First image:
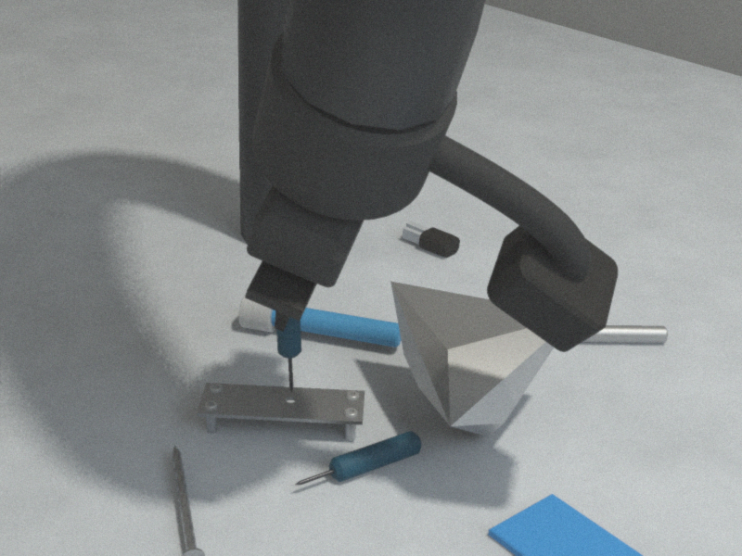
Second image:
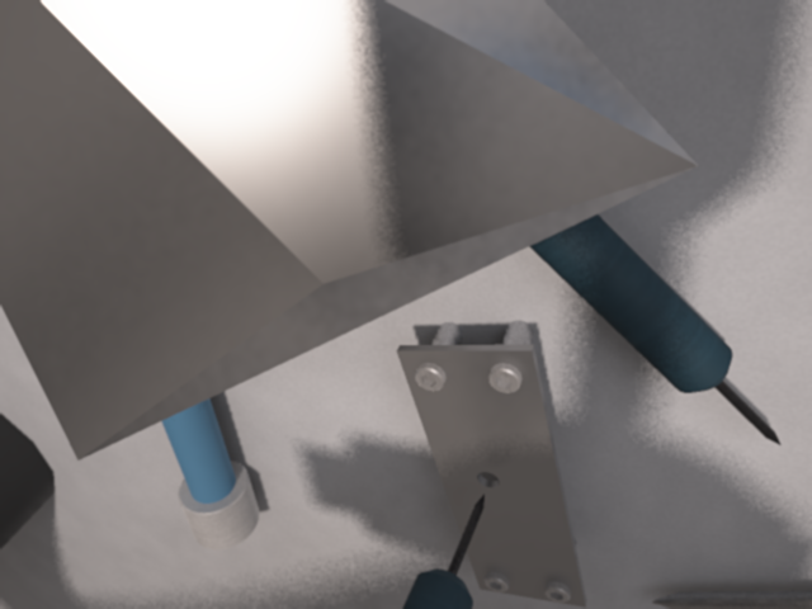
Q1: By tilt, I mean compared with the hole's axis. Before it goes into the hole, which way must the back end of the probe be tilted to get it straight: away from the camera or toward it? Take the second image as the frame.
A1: The back end must be tilted 5.8° toward the camera.
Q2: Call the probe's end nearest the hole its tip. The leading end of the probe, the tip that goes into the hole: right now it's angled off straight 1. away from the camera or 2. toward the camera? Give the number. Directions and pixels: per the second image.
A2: 2
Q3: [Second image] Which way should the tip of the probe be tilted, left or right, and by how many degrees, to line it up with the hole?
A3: Left, 5.0 degrees
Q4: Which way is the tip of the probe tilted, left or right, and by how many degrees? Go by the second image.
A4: Right, 5.0 degrees
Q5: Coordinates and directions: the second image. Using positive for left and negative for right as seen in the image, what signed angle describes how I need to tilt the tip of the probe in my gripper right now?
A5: 5.0°
